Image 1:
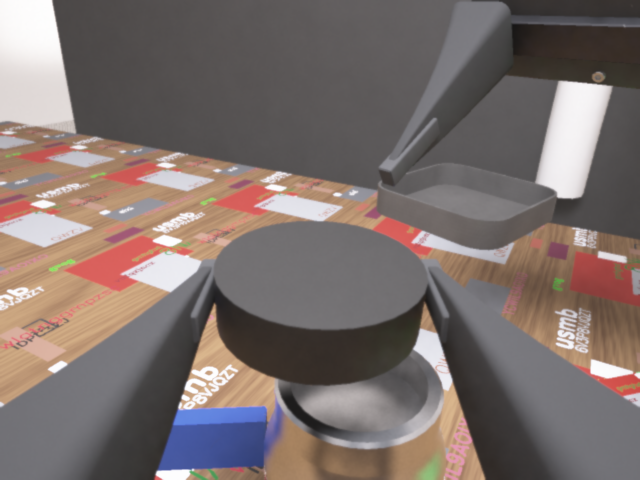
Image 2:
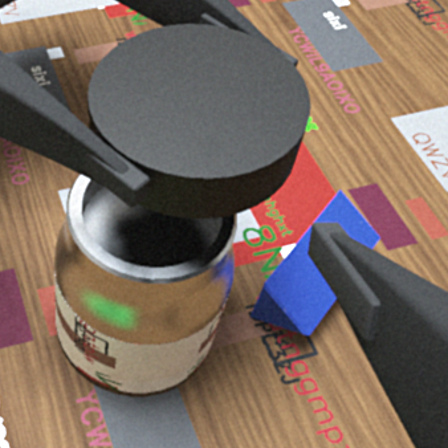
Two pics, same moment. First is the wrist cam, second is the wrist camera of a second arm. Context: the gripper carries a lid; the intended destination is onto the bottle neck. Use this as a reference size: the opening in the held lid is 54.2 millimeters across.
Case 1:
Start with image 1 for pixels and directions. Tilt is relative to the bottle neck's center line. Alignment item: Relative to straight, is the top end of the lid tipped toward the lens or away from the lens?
The top end is tipped 2° toward the lens.
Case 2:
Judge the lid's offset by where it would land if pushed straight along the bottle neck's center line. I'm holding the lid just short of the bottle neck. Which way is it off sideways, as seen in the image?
Left.
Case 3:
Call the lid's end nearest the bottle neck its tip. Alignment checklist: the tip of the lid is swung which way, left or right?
left
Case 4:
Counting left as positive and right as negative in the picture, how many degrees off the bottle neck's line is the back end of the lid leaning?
-2°
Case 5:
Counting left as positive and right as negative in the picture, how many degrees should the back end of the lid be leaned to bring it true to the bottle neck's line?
2°
